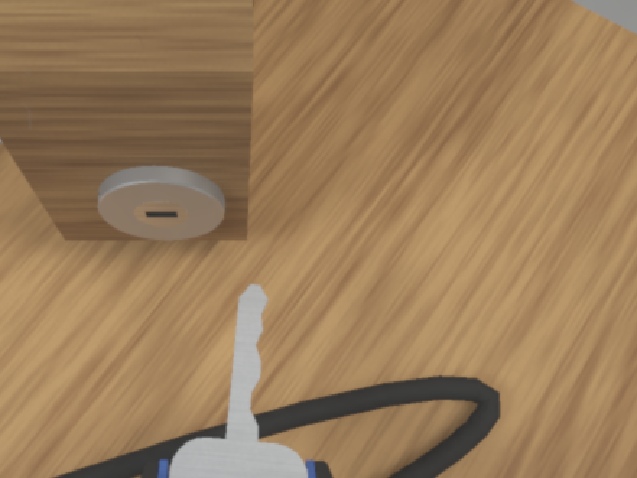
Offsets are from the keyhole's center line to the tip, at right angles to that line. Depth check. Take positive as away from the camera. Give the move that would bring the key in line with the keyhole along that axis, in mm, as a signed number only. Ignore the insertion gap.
+4.2
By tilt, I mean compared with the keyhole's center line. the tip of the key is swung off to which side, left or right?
right
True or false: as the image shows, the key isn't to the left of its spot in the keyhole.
True
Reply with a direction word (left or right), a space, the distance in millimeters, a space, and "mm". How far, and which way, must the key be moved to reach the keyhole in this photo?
left 20.6 mm
